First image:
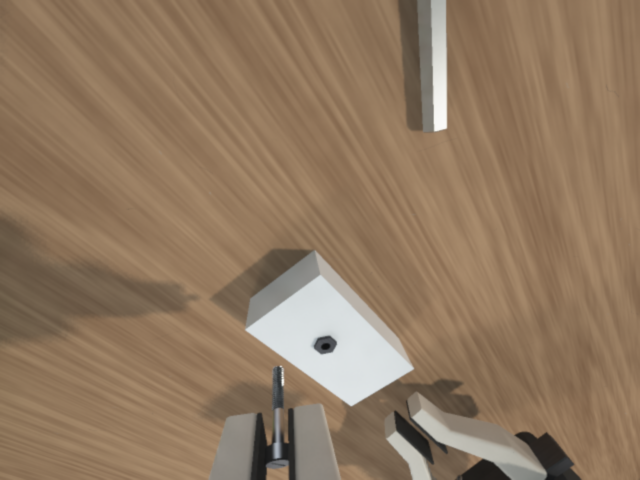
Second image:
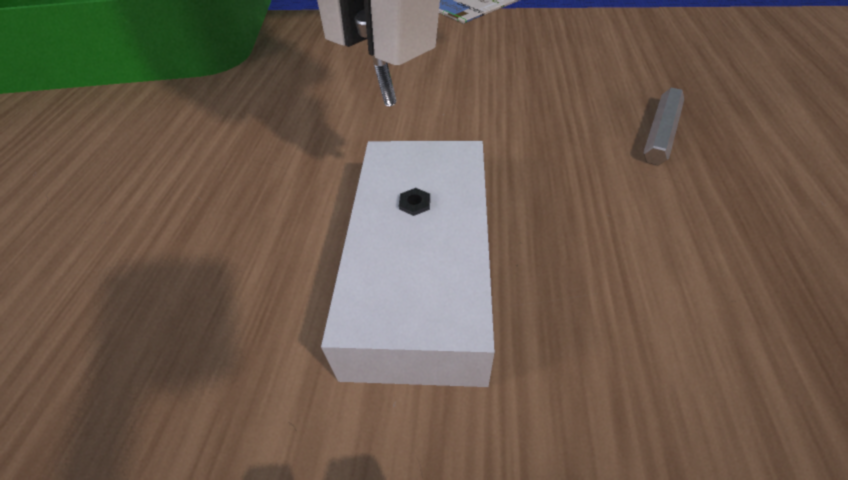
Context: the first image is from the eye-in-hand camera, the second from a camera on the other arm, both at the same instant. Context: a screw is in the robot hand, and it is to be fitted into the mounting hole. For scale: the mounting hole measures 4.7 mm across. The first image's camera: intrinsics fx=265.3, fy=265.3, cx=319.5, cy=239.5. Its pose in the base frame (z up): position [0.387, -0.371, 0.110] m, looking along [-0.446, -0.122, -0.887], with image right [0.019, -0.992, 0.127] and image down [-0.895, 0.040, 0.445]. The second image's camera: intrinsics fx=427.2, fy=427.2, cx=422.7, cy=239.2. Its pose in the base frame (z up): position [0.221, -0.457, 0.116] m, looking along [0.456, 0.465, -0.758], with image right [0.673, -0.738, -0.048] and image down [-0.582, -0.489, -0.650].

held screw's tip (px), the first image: (277, 368)
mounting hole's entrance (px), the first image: (325, 346)
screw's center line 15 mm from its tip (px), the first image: (278, 413)
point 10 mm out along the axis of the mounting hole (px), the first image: (329, 365)
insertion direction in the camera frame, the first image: [-0.13, -0.44, 0.89]
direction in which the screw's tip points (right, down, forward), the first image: [-0.13, -0.58, 0.81]
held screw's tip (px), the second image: (390, 102)
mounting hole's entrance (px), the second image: (414, 199)
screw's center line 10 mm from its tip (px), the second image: (383, 74)
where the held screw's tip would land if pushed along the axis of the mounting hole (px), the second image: (396, 152)
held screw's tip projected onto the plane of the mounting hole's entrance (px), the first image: (278, 329)
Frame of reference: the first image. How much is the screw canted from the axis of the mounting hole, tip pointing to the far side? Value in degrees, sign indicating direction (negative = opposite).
-9
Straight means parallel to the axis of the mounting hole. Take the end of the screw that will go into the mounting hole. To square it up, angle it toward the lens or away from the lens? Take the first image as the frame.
Away from the lens
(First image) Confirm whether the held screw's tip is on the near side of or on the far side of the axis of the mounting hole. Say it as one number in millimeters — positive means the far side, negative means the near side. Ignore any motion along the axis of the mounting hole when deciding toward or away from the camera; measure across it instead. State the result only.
-14.3
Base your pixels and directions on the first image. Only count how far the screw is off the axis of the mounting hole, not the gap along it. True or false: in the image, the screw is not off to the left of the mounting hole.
False
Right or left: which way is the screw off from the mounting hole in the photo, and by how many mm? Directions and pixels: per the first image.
Left, 20.2 mm
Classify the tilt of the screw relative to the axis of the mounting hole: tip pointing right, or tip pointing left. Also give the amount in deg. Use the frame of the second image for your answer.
6 degrees right
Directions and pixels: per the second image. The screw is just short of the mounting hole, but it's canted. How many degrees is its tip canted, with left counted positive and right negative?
-6°
